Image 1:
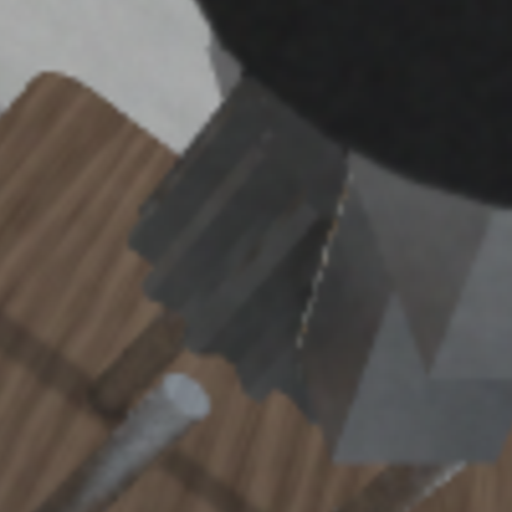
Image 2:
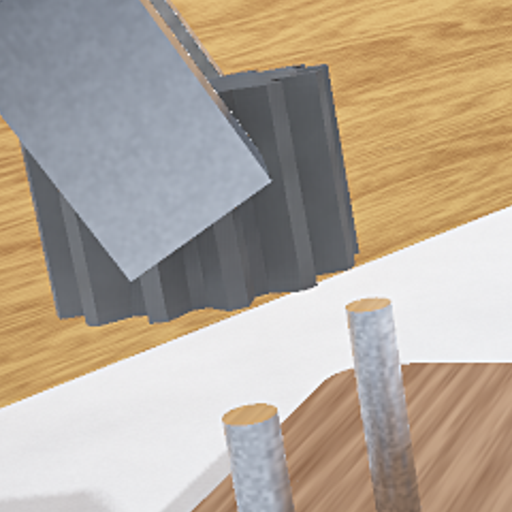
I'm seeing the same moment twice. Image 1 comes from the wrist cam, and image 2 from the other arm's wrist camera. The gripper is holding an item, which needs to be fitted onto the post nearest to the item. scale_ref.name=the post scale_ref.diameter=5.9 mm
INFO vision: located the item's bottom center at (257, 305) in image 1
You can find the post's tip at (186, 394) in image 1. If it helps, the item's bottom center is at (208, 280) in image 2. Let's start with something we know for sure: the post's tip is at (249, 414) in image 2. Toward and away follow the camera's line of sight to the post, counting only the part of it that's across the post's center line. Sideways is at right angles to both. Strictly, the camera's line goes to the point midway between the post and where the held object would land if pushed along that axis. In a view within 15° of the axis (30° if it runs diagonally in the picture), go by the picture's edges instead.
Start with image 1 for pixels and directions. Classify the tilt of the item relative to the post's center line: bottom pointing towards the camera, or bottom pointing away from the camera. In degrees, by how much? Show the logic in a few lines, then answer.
Bottom at (257, 305)
10 mm back along its center line: (317, 238)
If it were straight, that would be at (319, 243)
The difference has a component of 1.8 px away from the camera
At about 4.82 px/mm, that's 1.8 / 4.82 = 0.4 mm
Its tail end leans asin(0.4 / 10) = 2° that way, so its bottom points towards the camera
Answer: 2° towards
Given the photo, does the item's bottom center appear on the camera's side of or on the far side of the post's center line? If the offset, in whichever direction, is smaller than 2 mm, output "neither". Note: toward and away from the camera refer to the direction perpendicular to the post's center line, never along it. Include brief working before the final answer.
Image 1: bottom at (257, 305), post at (186, 394)
Image 2: bottom at (208, 280), post at (249, 414)
Let g be the gap along the axis, d the offset away from image 1's camera, and s the offset downward in image 1
s ≈ -1.4 mm
In image 1 it looks 11.5 mm out along the axis: 0.82 g + 0.57 d = 11.5
In image 2 it looks -1.7 mm across the axis (right is positive): 0.65 d + 0.76 s = -1.7
Solving: g = 14.7 mm, d = -1.0 mm
Answer: neither
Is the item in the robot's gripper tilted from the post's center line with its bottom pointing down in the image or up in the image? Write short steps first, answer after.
Bottom at (257, 305)
10 mm back along its center line: (317, 238)
If it were straight, that would be at (319, 243)
The difference has a component of 5.3 px up in the image
At about 10.5 px/mm, that's 5.3 / 10.5 = 0.5 mm
Its tail end leans asin(0.5 / 10) = 3° that way, so its bottom points down in the image
Answer: down
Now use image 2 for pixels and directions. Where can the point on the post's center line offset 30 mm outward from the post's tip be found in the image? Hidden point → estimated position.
(200, 130)
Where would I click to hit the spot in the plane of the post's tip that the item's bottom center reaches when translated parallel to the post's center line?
(233, 417)
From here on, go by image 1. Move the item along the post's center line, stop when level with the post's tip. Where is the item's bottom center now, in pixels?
(173, 389)
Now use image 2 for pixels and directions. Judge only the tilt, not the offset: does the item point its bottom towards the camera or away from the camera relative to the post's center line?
towards
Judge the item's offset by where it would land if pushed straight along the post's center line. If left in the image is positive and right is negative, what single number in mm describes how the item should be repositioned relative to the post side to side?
-1.7 mm
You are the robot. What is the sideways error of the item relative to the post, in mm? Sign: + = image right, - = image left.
-1.7 mm
